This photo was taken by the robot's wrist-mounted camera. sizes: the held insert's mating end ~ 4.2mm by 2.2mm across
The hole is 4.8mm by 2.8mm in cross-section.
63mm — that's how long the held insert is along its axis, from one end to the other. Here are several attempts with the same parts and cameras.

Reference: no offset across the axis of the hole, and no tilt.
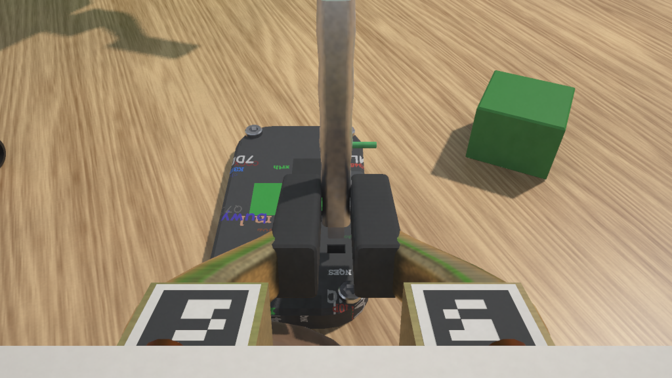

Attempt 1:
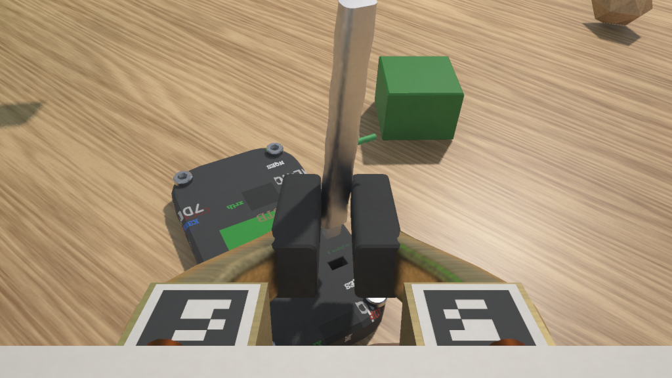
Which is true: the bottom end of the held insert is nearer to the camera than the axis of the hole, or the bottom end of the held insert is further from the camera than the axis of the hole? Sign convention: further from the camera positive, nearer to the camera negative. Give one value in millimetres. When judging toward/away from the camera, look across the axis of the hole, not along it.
1.0
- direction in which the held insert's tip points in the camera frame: [-0.08, 0.70, 0.71]

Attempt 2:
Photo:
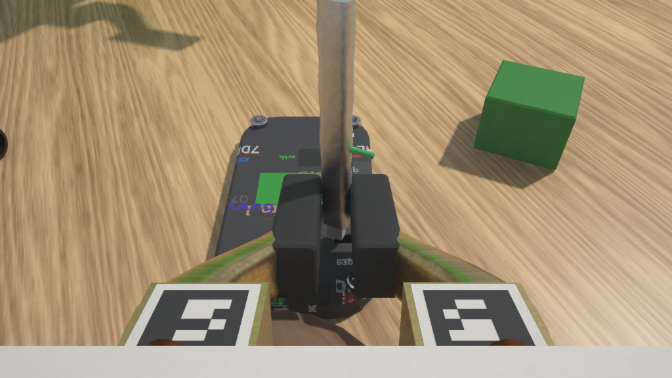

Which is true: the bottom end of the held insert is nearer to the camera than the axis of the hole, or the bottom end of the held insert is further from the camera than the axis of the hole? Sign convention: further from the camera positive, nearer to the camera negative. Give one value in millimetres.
-0.5
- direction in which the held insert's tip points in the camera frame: [0.00, 0.72, 0.69]
